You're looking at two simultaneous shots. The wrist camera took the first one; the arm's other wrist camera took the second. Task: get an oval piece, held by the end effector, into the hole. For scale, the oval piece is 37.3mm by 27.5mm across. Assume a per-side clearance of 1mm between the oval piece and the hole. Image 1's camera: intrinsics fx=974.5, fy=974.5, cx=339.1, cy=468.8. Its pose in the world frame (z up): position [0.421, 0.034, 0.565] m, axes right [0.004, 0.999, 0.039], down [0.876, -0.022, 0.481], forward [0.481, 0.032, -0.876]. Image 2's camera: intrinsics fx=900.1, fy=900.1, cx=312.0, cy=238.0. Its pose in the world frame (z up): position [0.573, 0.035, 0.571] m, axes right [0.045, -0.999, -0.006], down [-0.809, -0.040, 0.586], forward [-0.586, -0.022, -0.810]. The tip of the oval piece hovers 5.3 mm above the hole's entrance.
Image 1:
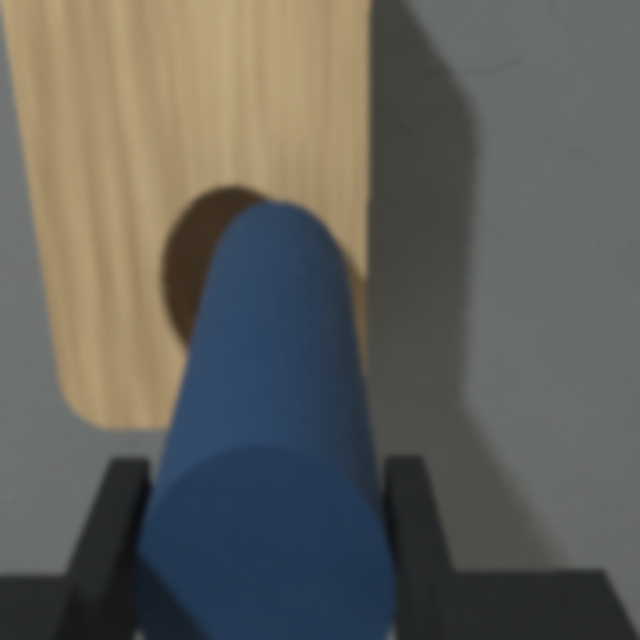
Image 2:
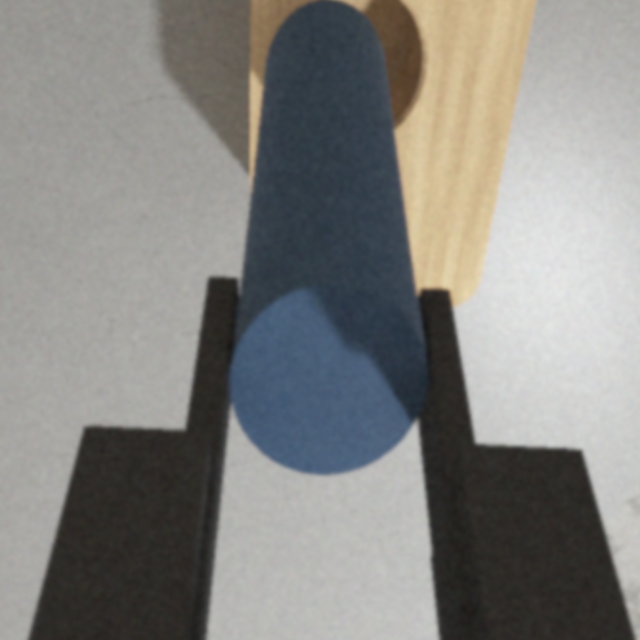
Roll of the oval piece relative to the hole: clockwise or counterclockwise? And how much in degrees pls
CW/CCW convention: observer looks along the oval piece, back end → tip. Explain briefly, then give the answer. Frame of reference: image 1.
Across its tip, its midline runs from (208, 297) to (349, 297)
Matched to the hole, that would run from (208, 298) to (349, 296)
So it's rolled about 1° clockwise
Answer: Clockwise, 1 degree

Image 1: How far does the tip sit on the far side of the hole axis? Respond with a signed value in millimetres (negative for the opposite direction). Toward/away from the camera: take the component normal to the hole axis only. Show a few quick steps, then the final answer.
Image 1: tip at (279, 297), hole at (238, 290)
Image 2: tip at (324, 77), hole at (359, 67)
Let g be the gap along the axis, d the offset away from image 1's camera, and s the offset to the right in image 1
s ≈ 8.0 mm
In image 1 it looks -0.1 mm out along the axis: 0.32 g + 0.95 d - 0.06 s = -0.1
In image 2 it looks 1.4 mm out along the axis: 0.43 g - 0.86 d - 0.26 s = 1.4
Solving: g = 5.3 mm, d = -1.4 mm
Answer: -1.4

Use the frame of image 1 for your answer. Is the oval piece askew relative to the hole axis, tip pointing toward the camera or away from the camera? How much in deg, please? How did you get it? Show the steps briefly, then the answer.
If it were straight, the oval piece would be seen about 19° from end-on
It's seen about 19° from end-on
Its back end leans 19 - 19 = 0°
Answer: 0 degrees
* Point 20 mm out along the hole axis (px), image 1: (233, 326)
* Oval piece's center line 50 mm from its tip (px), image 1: (274, 407)
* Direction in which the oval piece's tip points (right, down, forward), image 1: [-0.04, -0.48, 0.88]
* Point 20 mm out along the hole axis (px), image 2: (362, 108)
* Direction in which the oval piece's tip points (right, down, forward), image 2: [0.01, -0.59, 0.81]
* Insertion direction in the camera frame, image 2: [0.01, -0.59, 0.81]
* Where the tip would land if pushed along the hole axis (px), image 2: (324, 67)
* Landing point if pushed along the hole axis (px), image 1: (279, 288)
